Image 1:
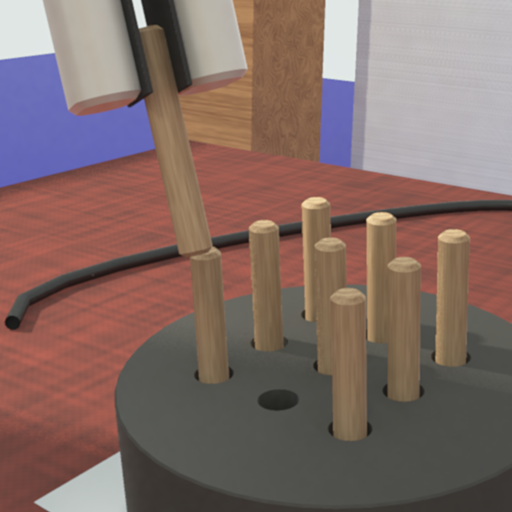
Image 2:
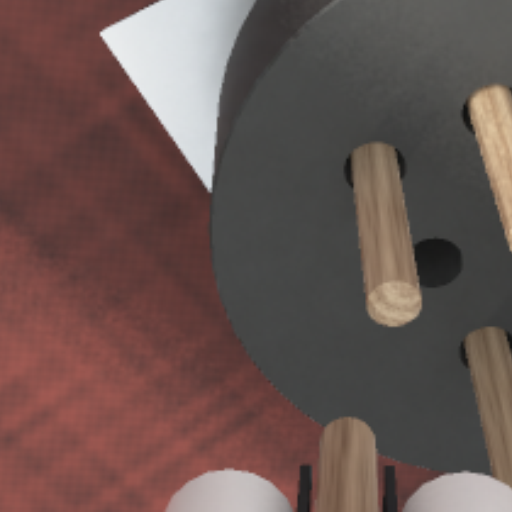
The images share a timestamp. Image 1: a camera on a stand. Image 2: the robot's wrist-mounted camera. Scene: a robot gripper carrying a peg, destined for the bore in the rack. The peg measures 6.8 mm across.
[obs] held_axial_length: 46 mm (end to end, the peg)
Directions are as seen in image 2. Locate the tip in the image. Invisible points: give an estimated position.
(347, 441)
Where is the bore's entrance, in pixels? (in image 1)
(278, 399)
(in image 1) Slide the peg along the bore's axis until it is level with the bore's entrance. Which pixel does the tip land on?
(208, 410)
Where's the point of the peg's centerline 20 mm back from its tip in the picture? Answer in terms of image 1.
(174, 156)
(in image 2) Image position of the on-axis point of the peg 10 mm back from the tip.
(347, 483)
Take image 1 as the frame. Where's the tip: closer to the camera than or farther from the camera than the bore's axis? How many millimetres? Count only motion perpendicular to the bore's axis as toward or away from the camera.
2.7 mm closer
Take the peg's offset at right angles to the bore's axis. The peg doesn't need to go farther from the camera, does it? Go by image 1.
Yes, it does.
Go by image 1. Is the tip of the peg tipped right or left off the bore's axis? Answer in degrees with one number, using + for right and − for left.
9.2
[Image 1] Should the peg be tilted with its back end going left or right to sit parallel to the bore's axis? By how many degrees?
9.2 degrees right
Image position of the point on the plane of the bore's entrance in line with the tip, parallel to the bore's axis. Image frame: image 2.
(333, 255)
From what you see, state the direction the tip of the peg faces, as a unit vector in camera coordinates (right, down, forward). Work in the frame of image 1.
[0.22, 0.97, 0.09]
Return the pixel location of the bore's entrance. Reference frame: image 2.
(433, 263)
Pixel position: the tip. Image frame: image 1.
(197, 254)
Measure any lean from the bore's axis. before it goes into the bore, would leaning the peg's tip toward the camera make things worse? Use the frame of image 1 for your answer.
yes
